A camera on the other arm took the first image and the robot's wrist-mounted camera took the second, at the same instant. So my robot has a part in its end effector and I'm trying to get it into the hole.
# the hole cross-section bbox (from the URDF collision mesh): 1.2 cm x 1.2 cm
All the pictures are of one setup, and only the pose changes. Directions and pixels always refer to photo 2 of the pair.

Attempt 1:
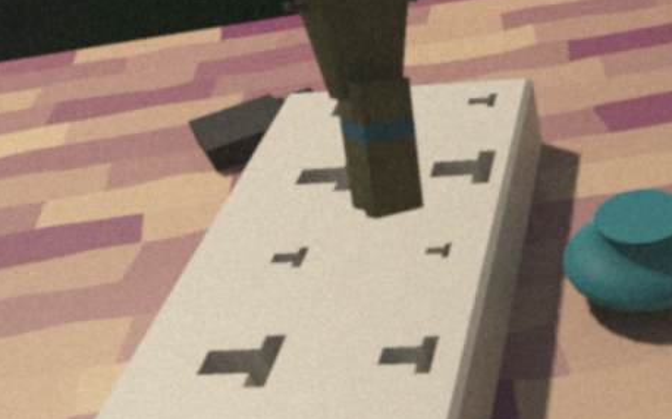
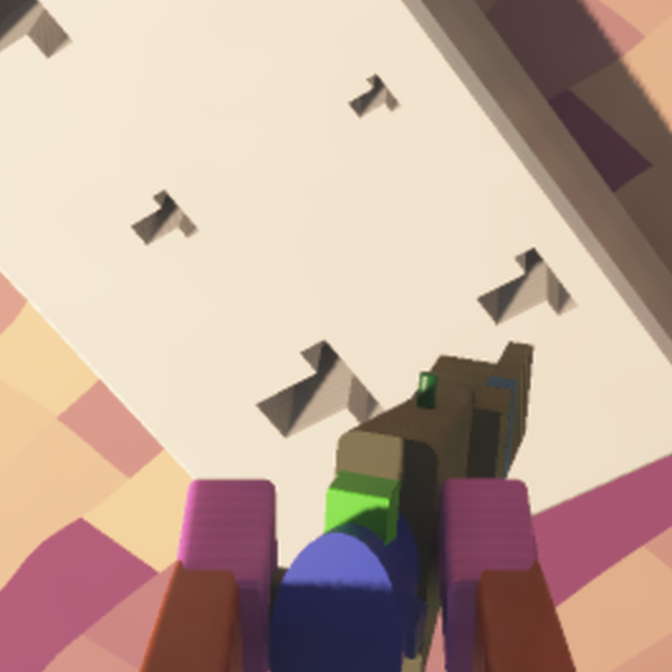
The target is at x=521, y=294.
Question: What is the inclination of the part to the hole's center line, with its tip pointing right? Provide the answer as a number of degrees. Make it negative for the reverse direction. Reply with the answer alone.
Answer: 9
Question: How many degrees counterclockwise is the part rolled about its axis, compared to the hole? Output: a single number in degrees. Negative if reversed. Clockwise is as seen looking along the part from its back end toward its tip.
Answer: -36
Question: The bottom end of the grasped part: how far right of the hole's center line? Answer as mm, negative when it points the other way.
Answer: -4.5
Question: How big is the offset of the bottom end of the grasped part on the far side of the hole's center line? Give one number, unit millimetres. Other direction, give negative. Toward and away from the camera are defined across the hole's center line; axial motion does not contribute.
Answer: -7.9
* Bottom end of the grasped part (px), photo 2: x=484, y=380
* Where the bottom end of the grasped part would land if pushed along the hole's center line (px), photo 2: x=491, y=247
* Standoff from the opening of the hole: 30.4 mm

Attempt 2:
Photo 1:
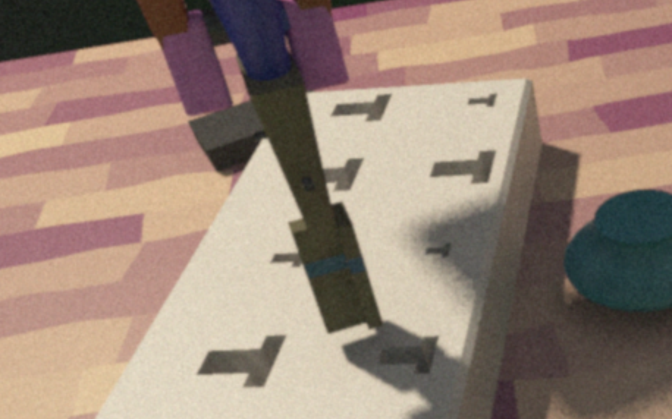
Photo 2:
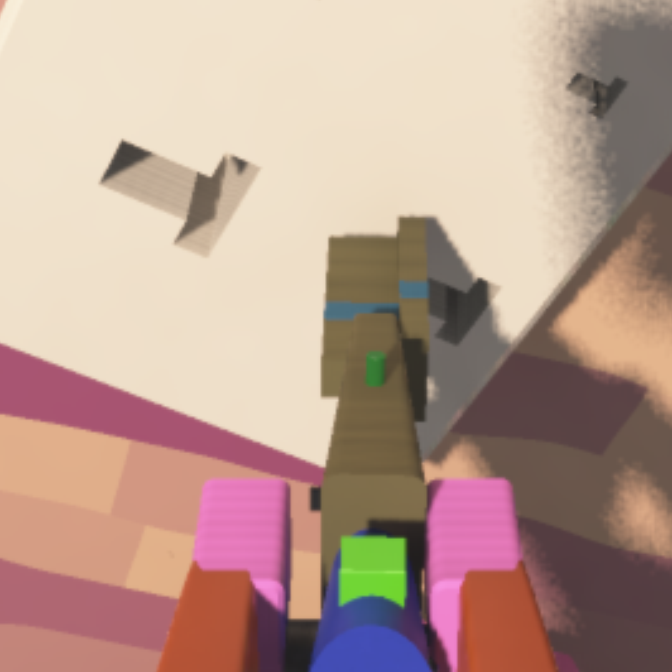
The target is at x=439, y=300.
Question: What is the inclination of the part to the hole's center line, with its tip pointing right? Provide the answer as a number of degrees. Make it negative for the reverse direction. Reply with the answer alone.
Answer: -2
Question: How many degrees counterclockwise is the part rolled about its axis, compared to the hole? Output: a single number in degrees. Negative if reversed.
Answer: 26
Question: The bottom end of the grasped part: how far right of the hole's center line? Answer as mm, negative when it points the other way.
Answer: -8.3
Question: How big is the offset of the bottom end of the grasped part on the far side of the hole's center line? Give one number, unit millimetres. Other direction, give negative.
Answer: -11.4
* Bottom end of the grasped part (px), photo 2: x=375, y=253
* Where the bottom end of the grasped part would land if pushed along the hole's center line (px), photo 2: x=377, y=229
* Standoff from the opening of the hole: 4.6 mm

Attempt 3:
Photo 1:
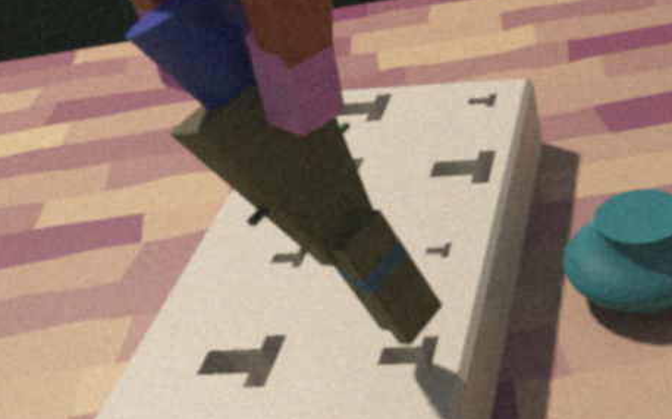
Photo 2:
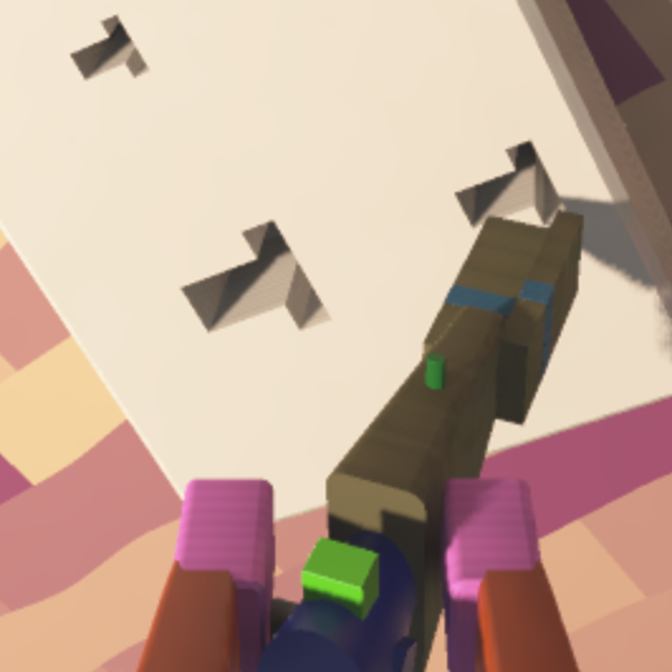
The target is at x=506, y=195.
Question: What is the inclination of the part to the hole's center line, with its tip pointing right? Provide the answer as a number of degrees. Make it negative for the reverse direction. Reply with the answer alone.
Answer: 15
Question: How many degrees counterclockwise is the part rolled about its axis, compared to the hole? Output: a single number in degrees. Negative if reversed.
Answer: -28
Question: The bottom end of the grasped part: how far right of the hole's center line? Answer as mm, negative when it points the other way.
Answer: 3.8
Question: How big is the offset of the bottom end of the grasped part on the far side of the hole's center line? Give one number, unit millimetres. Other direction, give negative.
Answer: 0.4
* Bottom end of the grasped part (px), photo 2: x=534, y=241
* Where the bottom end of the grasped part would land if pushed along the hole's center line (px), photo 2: x=536, y=199
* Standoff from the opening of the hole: 10.3 mm
